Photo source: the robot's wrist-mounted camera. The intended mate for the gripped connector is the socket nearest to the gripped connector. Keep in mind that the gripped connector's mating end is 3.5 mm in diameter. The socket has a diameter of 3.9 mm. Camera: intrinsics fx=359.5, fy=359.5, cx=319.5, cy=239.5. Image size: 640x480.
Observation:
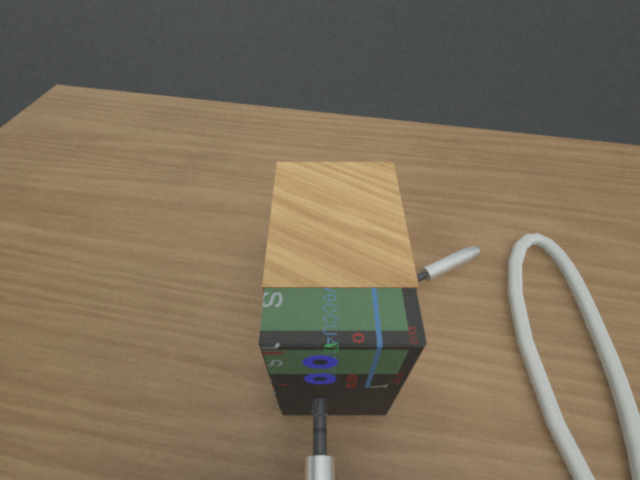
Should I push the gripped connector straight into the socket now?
Yes. It's lined up and straight, so guide it straight in.
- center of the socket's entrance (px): (320, 378)
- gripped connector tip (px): (319, 397)
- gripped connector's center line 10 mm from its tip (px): (319, 439)
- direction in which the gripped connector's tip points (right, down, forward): [0.00, -0.78, 0.63]
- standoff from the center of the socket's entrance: 5 mm
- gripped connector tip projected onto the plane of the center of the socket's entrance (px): (319, 379)
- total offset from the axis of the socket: 0 mm
